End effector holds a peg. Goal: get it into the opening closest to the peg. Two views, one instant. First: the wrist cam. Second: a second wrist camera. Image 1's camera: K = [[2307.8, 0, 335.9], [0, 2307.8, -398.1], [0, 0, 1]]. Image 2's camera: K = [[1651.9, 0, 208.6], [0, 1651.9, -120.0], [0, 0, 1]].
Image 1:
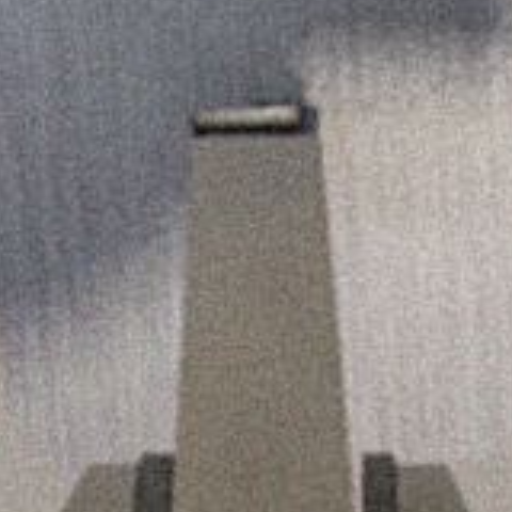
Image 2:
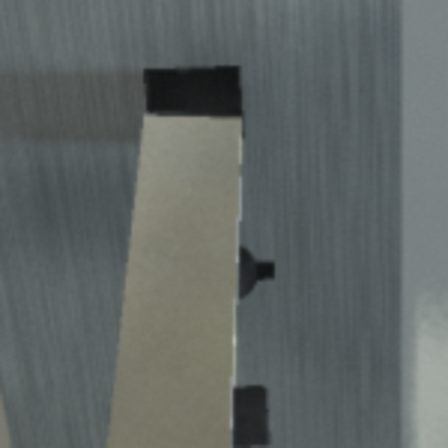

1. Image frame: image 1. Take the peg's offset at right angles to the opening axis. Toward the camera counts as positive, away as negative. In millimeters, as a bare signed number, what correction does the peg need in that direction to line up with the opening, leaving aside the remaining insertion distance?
-0.8
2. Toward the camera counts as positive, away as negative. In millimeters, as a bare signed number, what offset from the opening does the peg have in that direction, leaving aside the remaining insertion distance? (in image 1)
0.8
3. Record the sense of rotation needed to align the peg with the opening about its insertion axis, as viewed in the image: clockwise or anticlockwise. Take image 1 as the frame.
anticlockwise
